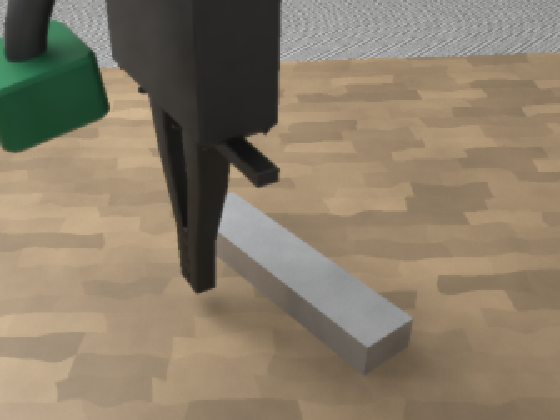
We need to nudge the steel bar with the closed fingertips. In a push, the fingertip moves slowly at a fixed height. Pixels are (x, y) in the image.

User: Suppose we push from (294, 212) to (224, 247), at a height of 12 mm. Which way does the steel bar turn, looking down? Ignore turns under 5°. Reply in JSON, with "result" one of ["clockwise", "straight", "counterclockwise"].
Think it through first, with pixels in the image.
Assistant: In the image, it goes mostly left.
The center of mass is at (290, 272). Projected to the push's height, it's at (290, 266).
The push's line passes above the center of mass.
Pushing left, above the center of mass, turns it counterclockwise.
Answer: {"result": "counterclockwise"}
